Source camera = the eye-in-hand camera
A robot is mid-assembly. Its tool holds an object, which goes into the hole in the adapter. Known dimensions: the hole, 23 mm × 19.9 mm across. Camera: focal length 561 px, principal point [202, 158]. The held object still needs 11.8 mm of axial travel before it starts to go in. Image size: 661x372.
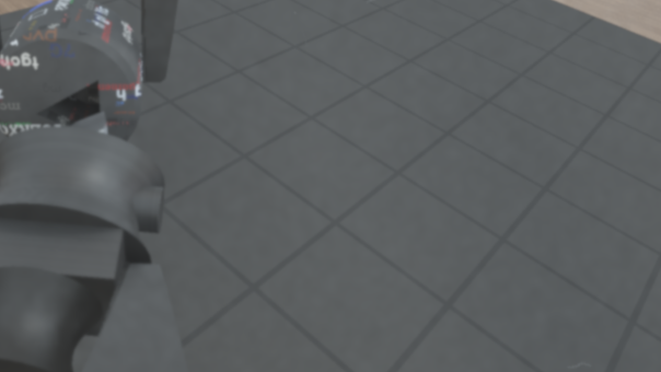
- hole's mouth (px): [79, 113]
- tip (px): [95, 123]
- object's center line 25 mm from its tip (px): [75, 184]
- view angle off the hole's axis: 28°
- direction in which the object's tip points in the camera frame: [0.07, -0.68, 0.73]
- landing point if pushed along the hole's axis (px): [98, 105]
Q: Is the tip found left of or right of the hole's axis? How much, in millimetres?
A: 5.4 mm right
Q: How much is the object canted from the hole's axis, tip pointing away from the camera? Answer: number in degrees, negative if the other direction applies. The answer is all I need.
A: -13
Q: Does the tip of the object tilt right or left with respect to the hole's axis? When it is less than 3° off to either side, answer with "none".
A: right
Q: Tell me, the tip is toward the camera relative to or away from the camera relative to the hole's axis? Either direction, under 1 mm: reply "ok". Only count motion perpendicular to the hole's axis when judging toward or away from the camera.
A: toward
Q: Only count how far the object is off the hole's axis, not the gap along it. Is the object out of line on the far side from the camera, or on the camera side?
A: On the camera side, 4.2 mm.
